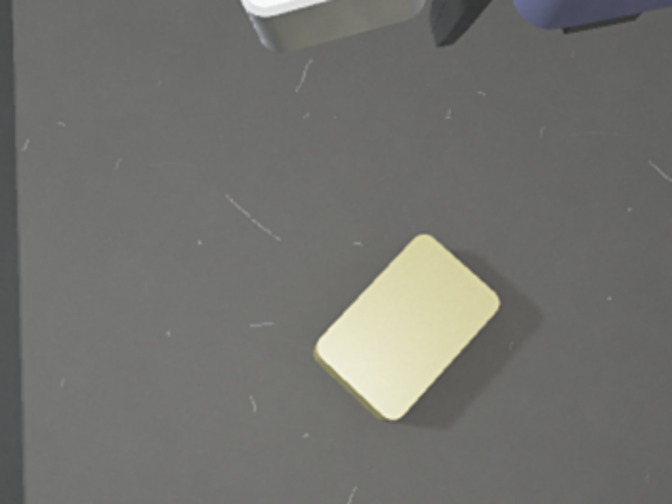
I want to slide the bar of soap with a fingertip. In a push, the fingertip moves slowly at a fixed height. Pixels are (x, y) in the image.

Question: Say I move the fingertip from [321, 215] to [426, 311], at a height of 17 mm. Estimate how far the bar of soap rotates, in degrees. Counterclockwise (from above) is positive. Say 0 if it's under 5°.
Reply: -29
